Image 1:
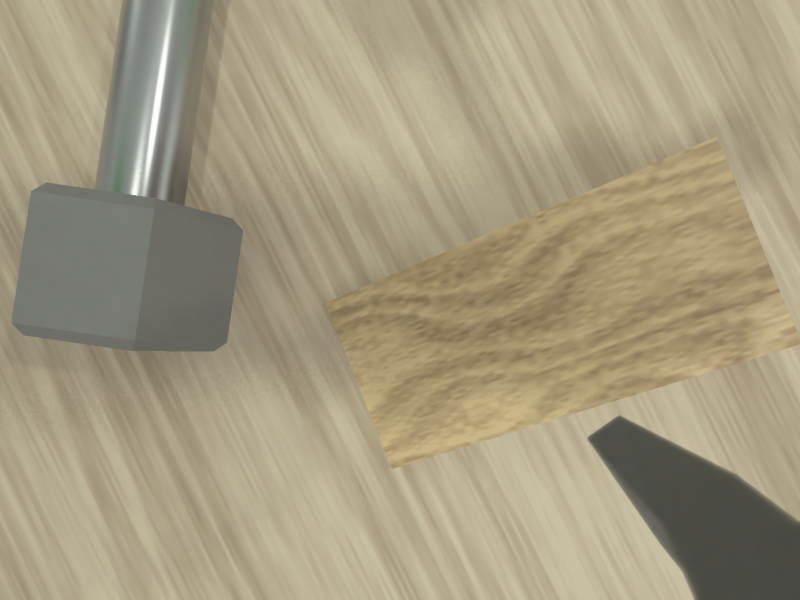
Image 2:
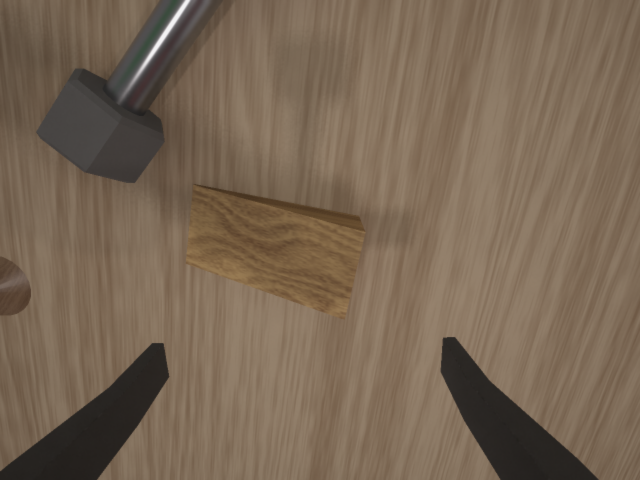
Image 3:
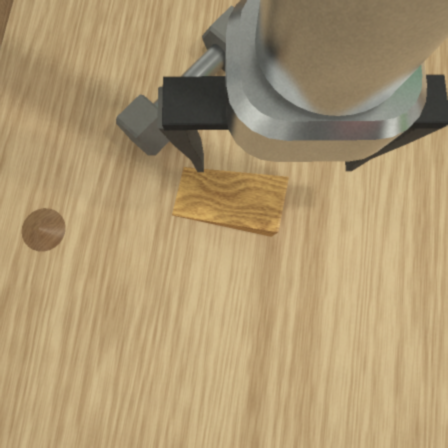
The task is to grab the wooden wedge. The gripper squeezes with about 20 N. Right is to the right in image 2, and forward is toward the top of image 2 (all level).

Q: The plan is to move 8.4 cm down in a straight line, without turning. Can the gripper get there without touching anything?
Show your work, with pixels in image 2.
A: Path of the gripper's tip: [302, 357] to [311, 270]
Height above the table: 13.8 cm to 5.4 cm
Nothing is in the way.
Answer: Yes
